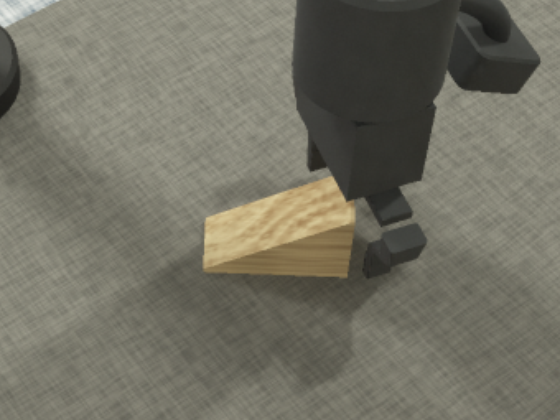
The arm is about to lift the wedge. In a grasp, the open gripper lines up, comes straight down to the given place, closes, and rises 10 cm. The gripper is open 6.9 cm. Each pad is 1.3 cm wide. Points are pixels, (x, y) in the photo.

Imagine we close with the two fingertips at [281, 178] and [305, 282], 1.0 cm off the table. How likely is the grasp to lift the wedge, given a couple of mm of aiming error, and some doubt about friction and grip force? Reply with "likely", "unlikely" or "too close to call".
likely
